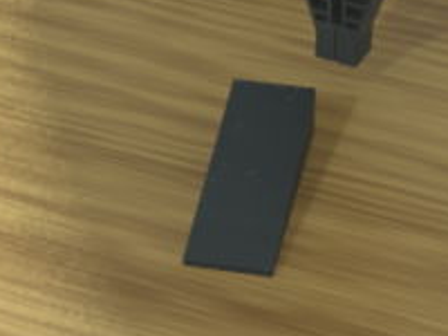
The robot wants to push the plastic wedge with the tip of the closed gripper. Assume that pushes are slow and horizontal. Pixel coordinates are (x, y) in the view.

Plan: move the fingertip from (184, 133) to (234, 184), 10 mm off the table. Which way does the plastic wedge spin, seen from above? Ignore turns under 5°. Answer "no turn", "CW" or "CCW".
CCW
